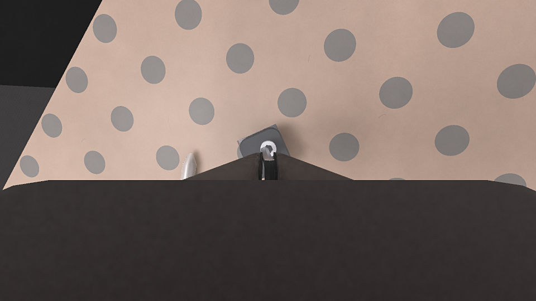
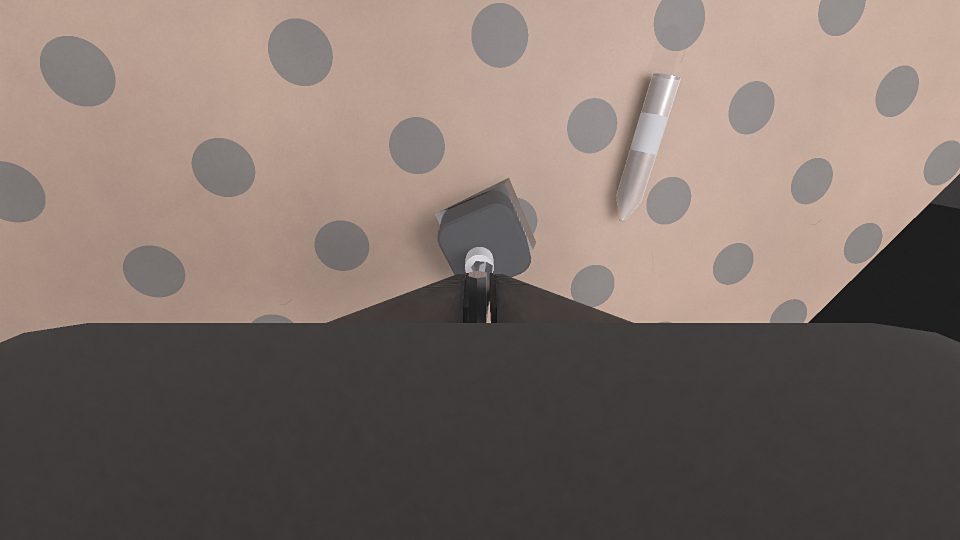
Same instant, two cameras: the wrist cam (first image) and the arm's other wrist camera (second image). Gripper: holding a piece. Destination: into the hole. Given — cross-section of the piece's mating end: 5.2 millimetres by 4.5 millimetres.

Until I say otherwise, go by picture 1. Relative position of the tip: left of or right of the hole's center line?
left

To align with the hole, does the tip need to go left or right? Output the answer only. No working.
right

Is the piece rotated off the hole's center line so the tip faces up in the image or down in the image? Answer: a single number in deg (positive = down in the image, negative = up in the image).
-3

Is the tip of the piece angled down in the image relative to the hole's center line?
no

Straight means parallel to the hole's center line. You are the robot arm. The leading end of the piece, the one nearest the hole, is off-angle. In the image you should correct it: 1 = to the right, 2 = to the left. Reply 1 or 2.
1
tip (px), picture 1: (264, 150)
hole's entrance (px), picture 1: (268, 149)
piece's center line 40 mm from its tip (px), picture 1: (269, 164)
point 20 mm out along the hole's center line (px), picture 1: (268, 153)
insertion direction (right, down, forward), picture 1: [-0.01, -0.11, 0.99]
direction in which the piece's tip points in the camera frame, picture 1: [-0.07, -0.17, 0.98]
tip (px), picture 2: (486, 268)
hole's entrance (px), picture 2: (479, 267)
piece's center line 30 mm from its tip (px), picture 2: (480, 306)
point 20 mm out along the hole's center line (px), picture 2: (478, 294)
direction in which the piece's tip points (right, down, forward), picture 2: [0.07, -0.37, 0.93]
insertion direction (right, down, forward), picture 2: [0.01, -0.42, 0.91]
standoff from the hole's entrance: 1.6 mm
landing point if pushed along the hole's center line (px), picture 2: (486, 266)
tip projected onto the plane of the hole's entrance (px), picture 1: (264, 150)

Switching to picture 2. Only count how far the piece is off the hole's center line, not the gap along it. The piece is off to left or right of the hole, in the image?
Right
